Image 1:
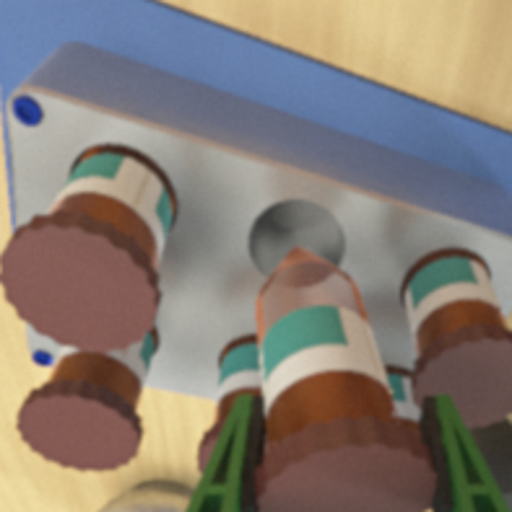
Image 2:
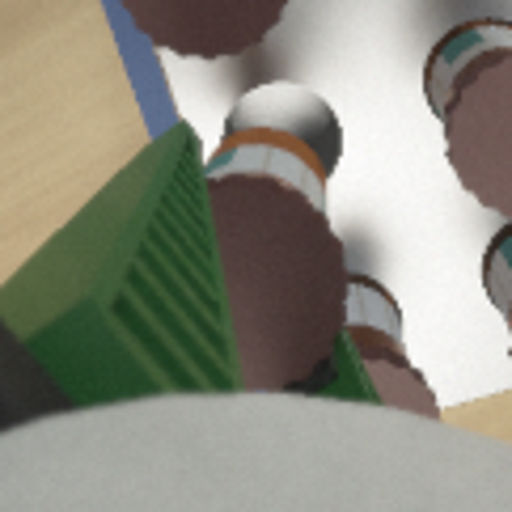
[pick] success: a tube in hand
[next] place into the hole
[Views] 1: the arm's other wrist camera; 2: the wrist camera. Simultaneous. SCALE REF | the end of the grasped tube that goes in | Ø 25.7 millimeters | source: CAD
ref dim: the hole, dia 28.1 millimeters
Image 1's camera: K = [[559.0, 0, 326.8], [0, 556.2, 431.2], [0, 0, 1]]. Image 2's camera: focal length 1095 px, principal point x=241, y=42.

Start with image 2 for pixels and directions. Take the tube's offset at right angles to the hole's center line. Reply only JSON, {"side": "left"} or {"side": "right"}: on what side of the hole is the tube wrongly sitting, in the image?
{"side": "left"}
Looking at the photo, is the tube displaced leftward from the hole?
Yes
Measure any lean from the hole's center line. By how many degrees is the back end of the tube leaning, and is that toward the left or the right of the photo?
3°, toward the left.
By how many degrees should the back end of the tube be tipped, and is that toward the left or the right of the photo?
3°, toward the right.
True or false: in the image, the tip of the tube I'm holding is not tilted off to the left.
True
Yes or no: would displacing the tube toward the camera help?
Yes
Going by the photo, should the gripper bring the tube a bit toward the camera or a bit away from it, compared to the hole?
A bit toward the camera, 1.3 mm.
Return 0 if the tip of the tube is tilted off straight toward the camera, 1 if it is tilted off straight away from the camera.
1
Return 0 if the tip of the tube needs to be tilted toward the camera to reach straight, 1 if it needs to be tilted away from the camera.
0
